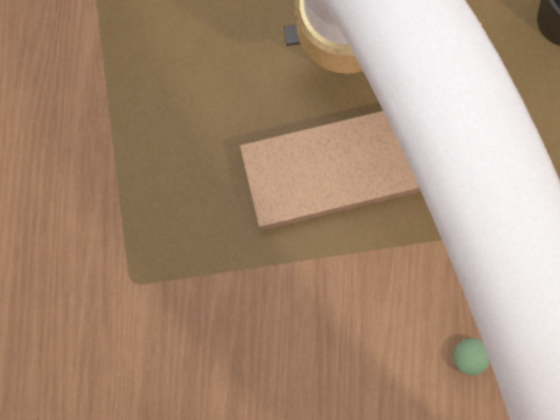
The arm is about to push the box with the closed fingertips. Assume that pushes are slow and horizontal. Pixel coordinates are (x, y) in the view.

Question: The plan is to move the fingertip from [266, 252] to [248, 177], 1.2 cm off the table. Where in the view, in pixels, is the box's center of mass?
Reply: [333, 168]

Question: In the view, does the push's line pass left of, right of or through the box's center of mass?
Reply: Left of it

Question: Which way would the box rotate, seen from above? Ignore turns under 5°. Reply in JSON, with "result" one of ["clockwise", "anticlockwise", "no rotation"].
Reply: {"result": "clockwise"}
